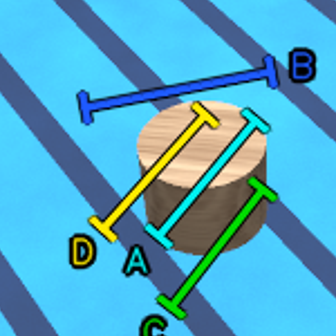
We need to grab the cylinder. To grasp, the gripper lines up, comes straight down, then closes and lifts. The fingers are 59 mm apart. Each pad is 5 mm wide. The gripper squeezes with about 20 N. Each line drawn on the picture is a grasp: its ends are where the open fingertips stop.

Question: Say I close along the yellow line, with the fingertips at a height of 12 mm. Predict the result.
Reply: It slips out as the fingers close.
